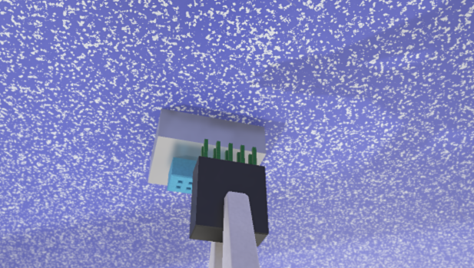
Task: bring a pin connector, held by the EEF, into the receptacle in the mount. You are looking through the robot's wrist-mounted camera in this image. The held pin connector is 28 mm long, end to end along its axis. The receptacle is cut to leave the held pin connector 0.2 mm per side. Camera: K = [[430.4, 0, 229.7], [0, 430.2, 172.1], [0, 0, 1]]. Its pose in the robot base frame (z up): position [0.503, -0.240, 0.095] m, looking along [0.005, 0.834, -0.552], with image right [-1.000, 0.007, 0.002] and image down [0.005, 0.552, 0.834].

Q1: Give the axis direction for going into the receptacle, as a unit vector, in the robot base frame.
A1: [0.00, 0.00, -1.00]
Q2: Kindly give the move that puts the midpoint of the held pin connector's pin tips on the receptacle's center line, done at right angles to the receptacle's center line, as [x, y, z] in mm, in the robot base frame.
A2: [10.0, 26.1, 0.0]
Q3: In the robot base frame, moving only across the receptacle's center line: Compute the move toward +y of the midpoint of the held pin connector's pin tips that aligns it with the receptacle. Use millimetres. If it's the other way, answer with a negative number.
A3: +26.1
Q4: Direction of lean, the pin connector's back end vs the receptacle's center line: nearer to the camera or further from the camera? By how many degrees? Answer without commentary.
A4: 0°
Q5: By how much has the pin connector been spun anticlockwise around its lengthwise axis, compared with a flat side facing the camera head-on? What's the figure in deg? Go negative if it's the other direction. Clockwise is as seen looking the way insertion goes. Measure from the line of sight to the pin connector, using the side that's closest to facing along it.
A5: -15
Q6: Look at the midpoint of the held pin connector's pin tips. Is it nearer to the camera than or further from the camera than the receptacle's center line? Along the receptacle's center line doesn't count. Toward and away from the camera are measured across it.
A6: nearer
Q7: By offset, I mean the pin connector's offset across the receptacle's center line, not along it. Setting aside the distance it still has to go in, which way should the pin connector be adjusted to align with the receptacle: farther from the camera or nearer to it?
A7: Farther
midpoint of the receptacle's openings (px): [199, 187]
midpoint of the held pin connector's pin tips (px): [228, 147]
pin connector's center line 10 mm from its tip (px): [228, 177]
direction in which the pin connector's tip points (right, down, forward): [0.00, -0.83, 0.55]
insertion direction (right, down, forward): [0.00, -0.83, 0.55]
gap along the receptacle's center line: 2.7 mm
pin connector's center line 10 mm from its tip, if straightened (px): [228, 177]
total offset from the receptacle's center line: 28.0 mm
